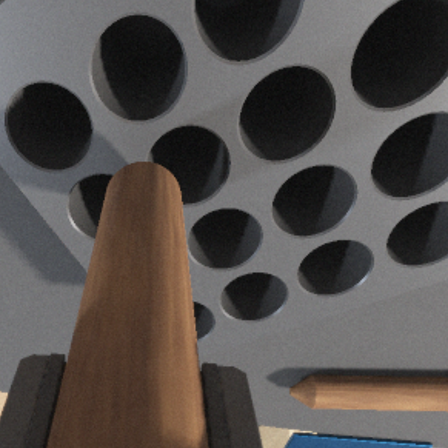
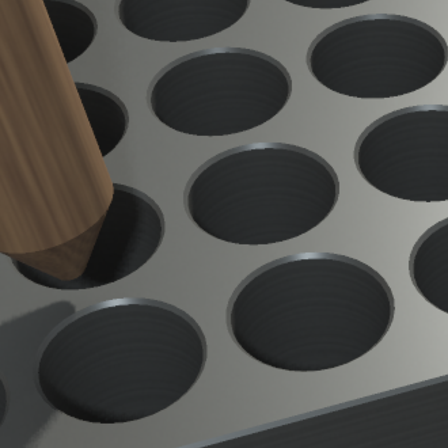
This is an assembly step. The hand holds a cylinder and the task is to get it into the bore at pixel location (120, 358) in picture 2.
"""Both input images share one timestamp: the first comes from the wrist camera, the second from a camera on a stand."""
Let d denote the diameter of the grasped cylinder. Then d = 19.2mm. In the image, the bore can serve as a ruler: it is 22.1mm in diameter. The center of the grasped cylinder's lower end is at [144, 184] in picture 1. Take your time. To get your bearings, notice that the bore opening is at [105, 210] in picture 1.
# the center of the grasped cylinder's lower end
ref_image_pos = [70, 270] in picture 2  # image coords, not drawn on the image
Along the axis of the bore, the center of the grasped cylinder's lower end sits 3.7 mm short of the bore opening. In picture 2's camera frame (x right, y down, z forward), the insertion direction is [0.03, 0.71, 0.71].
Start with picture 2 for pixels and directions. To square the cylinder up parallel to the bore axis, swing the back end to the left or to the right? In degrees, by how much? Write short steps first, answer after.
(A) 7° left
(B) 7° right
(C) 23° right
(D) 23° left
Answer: Tip at [70, 270]
20 mm back along its center line: [22, 156]
If it were straight, that would be at [42, 159]
The difference has a component of 19.1 px to the left
At about 7.85 px/mm, that's 19.1 / 7.85 = 2.4 mm
Its back end leans asin(2.4 / 20) = 7° that way, so its tip points to the right
So: B
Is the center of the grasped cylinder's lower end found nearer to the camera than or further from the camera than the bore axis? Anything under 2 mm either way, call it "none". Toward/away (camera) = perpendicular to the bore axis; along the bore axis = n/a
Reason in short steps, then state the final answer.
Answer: Picture 2: tip at [70, 270], bore at [120, 358]
Picture 1: tip at [144, 184], bore at [105, 210]
Let g be the gap along the axis, d the offset away from picture 2's camera, and s the offset to the right in picture 2
s ≈ -3.6 mm
In picture 2 it looks 13.4 mm out along the axis: 0.71 g + 0.71 d + 0.01 s = 13.4
In picture 1 it looks -8.9 mm out along the axis: 0.53 g - 0.56 d + 0.64 s = -8.9
Solving: g = 3.7 mm, d = 15.3 mm
So: further
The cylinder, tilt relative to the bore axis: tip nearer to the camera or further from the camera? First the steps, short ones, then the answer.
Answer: If it were straight, the cylinder would be seen about 48° from end-on
It's seen about 54° from end-on
Its back end leans 54 - 48 = 6° further from the camera, so its tip points nearer to the camera
So: nearer
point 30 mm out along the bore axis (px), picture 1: [93, 275]
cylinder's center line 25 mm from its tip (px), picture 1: [141, 223]
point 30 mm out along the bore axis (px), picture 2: [80, 188]
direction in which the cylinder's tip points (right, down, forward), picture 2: [0.17, 0.73, 0.66]
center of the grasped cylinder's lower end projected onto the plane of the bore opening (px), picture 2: [75, 289]
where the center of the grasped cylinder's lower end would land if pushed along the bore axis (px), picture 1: [144, 177]
